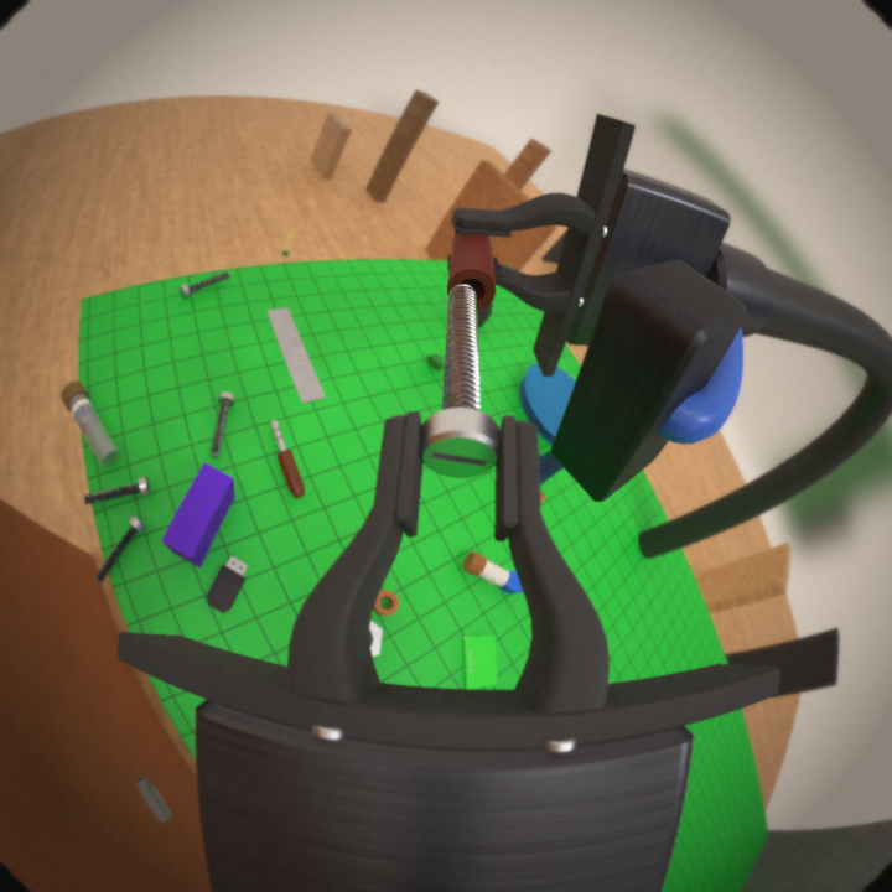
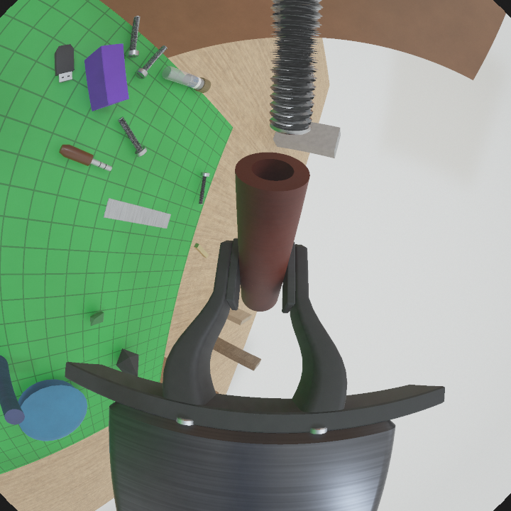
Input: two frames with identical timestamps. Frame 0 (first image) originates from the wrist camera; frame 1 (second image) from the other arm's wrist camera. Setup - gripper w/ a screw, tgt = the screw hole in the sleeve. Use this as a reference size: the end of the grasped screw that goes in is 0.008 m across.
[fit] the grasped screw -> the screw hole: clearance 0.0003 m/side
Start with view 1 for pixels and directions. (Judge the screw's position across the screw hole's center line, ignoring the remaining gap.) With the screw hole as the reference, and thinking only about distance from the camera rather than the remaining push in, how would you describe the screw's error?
Closer to the camera than the target
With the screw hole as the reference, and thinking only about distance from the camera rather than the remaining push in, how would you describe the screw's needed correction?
Further from the camera
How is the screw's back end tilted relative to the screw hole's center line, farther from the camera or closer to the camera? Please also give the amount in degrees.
2.6° farther
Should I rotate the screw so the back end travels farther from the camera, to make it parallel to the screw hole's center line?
no
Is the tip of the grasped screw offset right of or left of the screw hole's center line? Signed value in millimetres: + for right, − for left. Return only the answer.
-2.6
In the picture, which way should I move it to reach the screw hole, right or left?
right
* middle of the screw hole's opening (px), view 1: (471, 290)
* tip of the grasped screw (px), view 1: (462, 294)
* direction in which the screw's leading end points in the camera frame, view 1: [0.04, -0.81, 0.58]
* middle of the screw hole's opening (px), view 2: (272, 168)
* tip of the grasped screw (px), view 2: (290, 127)
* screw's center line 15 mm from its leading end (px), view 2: (295, 51)
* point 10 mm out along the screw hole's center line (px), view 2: (277, 122)
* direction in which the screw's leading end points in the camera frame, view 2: [0.01, 0.57, 0.82]
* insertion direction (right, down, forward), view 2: [-0.03, 0.58, 0.81]
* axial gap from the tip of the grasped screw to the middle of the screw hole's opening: 8.2 mm
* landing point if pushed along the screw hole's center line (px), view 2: (285, 163)
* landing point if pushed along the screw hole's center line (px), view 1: (463, 282)
